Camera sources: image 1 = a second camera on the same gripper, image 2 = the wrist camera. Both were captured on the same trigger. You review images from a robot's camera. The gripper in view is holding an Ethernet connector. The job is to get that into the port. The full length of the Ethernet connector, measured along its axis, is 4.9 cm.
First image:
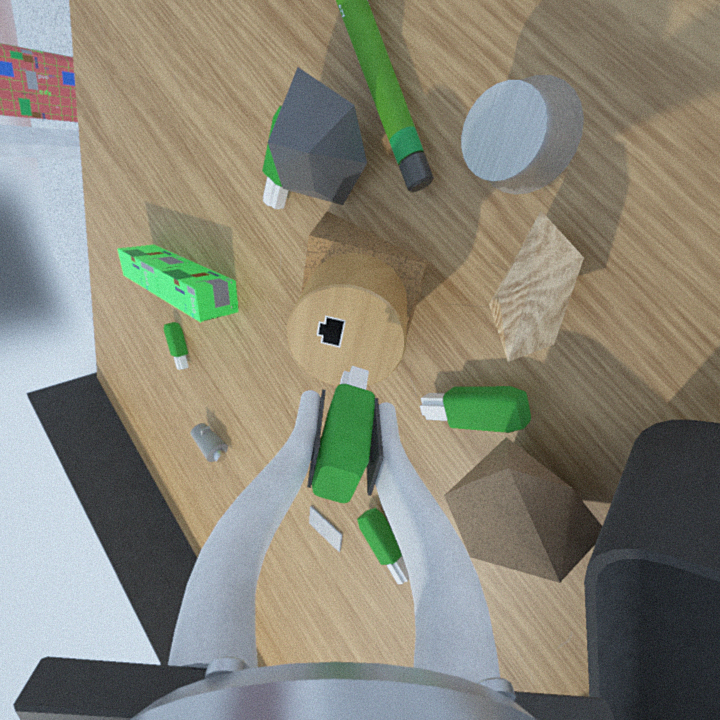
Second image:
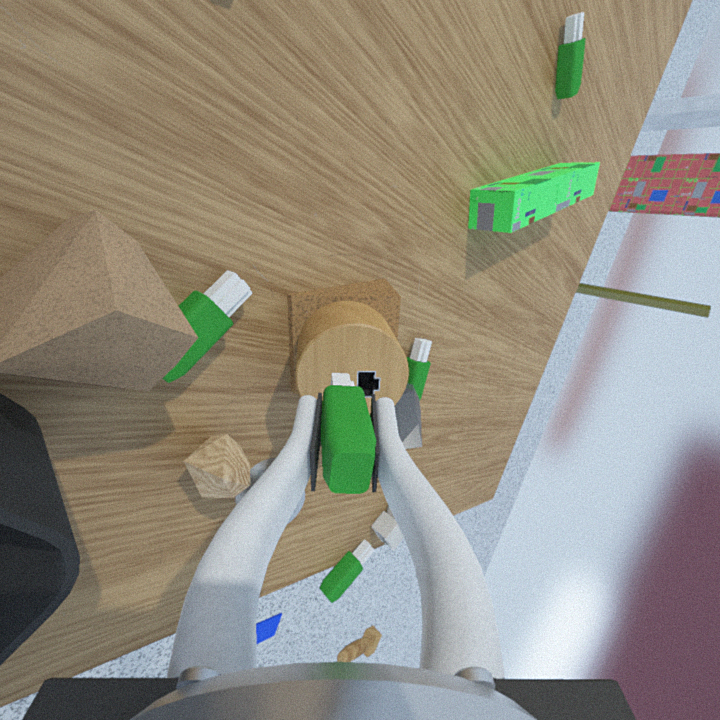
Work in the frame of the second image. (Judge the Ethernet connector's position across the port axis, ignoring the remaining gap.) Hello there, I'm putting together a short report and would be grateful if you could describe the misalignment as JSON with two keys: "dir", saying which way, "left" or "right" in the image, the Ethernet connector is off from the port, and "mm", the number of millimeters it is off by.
{"dir": "left", "mm": 11.2}

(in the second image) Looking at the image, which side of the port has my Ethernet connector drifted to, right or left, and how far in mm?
Left, 11.2 mm

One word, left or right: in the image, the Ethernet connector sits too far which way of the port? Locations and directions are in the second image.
left

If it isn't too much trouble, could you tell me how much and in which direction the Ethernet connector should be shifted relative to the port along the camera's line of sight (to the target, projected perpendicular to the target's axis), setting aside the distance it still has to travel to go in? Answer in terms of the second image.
11.0 mm away from the camera

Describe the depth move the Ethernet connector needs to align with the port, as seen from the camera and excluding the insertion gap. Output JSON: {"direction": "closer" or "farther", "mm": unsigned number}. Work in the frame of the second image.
{"direction": "farther", "mm": 11.0}

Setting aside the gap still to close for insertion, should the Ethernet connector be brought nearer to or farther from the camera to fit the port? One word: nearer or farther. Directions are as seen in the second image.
farther

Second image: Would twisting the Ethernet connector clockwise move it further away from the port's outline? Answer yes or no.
Yes

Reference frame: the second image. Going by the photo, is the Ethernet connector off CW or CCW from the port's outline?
It's off 5° CW.

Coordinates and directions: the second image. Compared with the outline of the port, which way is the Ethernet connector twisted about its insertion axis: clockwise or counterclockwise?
It's twisted clockwise.
